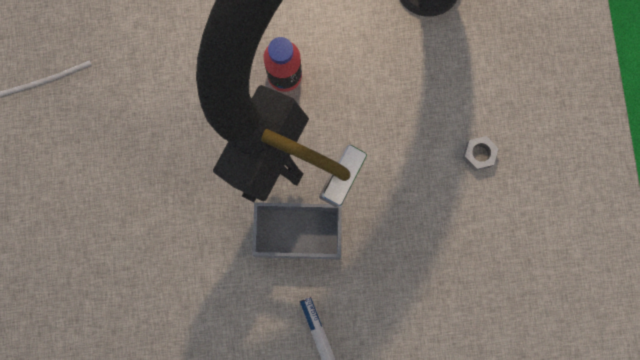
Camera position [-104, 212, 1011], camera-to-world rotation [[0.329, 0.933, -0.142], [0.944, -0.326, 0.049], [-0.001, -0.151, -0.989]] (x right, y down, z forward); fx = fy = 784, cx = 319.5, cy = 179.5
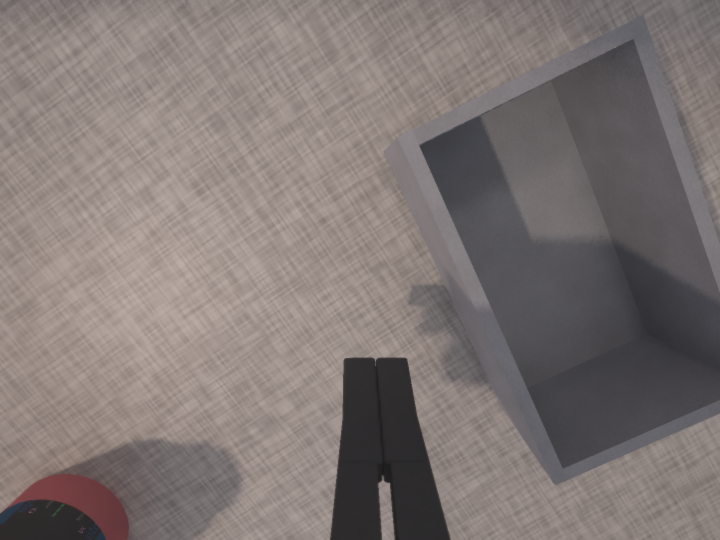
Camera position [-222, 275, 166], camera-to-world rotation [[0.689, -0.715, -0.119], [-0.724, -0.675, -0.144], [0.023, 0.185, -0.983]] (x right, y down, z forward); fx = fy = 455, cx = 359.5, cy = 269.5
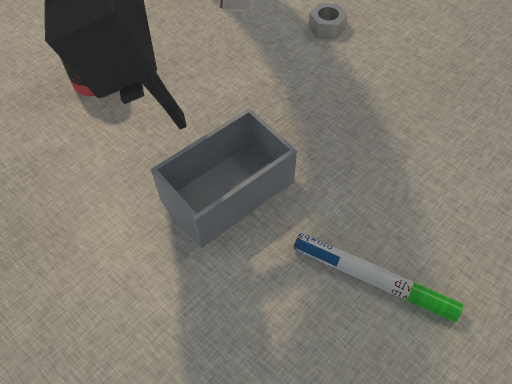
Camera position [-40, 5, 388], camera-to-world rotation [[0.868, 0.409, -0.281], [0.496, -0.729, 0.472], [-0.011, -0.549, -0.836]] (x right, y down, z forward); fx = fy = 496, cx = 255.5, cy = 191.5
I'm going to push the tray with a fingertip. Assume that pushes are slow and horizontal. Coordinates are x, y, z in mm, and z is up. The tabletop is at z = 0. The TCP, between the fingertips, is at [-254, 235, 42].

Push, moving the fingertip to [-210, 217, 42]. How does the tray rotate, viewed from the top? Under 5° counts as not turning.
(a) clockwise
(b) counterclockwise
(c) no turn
c

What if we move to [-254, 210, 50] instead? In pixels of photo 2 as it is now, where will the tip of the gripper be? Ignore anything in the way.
[442, 436]

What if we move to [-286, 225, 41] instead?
[325, 458]

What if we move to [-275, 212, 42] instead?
[381, 461]

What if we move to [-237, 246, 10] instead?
[381, 275]

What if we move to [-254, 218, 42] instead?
[415, 402]

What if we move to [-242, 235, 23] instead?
[397, 317]
